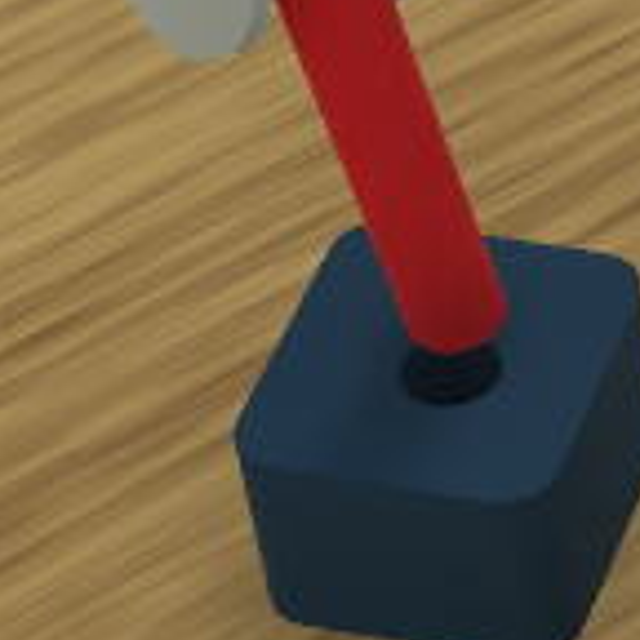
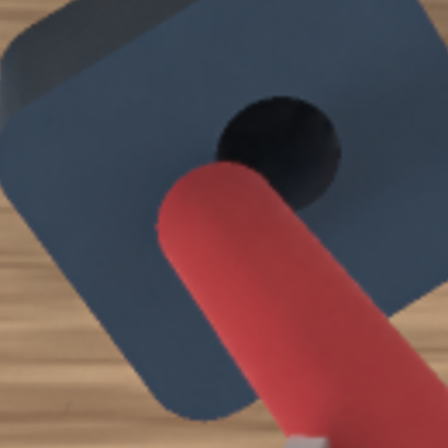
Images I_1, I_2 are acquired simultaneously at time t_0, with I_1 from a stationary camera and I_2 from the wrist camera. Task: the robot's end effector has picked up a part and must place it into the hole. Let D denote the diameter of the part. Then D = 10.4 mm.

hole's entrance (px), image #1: x=450, y=370
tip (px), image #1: x=456, y=313
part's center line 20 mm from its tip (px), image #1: x=406, y=185
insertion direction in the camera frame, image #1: [-0.01, 0.69, 0.73]
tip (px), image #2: x=218, y=220
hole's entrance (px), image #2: x=278, y=156
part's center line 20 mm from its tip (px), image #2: x=289, y=313
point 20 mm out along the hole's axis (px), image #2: x=312, y=246
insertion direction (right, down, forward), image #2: [-0.23, -0.28, 0.93]
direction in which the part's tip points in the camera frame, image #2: [-0.39, -0.26, 0.88]
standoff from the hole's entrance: 1 mm
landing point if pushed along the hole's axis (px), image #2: x=216, y=216
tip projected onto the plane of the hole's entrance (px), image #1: x=458, y=321
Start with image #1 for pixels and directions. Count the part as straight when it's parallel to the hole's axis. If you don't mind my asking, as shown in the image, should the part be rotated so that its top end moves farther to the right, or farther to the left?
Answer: Its top end should move 8° farther to the right.
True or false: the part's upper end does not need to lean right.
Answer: false
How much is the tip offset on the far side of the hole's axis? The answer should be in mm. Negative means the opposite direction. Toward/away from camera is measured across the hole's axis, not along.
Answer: 7
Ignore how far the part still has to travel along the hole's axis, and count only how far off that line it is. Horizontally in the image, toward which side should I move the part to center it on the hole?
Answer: The left.
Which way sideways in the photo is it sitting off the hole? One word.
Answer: right
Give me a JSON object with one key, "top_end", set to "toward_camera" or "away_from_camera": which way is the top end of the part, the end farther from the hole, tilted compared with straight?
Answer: {"top_end": "toward_camera"}
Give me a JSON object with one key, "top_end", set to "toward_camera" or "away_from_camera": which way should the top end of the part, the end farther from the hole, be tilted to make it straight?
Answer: {"top_end": "away_from_camera"}
